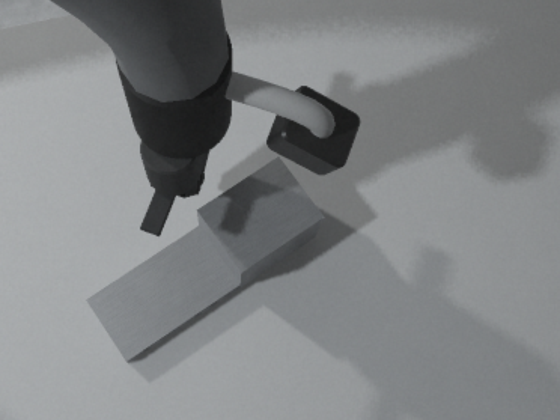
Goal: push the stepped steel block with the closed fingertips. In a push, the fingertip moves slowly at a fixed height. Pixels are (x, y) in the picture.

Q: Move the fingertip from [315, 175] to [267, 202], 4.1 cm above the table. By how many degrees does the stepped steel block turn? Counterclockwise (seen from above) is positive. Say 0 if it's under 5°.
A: 0
